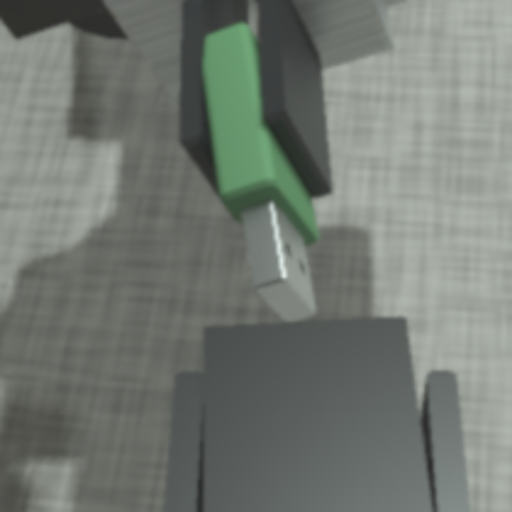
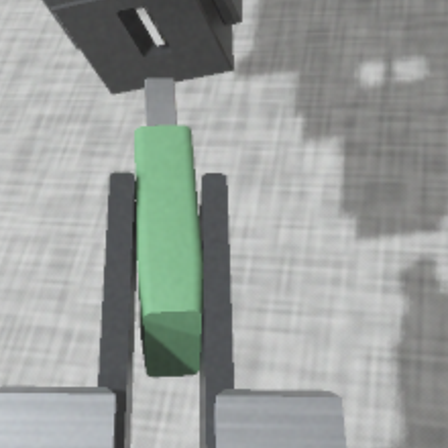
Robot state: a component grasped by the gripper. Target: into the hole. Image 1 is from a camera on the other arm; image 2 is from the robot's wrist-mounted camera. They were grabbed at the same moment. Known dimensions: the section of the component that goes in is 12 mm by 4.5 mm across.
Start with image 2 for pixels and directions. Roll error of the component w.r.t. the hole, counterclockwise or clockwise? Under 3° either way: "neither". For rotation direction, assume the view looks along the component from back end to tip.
Clockwise
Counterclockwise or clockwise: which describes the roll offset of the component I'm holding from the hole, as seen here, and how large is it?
Clockwise, 19.8°.
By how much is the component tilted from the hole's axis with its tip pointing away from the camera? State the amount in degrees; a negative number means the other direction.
8.5
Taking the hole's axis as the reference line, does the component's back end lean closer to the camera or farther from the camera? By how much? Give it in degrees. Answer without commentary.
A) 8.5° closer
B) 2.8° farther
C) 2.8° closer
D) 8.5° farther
A
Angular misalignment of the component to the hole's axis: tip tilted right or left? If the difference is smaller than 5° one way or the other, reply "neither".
neither
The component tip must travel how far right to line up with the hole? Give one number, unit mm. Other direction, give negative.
-2.5
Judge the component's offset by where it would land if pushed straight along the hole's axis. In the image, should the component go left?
Yes
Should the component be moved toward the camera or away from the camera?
toward the camera
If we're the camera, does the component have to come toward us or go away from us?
toward us
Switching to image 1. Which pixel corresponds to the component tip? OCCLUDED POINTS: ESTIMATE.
(285, 302)
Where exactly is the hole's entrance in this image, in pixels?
(299, 366)
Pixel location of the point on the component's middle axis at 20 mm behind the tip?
(264, 173)
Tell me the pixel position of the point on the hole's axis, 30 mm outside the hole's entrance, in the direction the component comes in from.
(288, 172)
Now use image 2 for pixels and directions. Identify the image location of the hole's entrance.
(145, 32)
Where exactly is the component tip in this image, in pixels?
(159, 104)
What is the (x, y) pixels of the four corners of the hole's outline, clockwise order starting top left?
(115, 11), (146, 4), (173, 52), (144, 58)
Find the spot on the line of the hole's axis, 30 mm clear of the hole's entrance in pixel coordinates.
(139, 201)
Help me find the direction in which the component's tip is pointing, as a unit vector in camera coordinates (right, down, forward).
[-0.04, -0.69, 0.72]
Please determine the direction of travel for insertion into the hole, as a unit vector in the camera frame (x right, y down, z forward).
[0.01, -0.79, 0.62]
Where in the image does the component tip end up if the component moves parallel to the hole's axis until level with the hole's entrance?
(160, 44)
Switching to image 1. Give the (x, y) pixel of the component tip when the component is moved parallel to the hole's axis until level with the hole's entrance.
(290, 382)
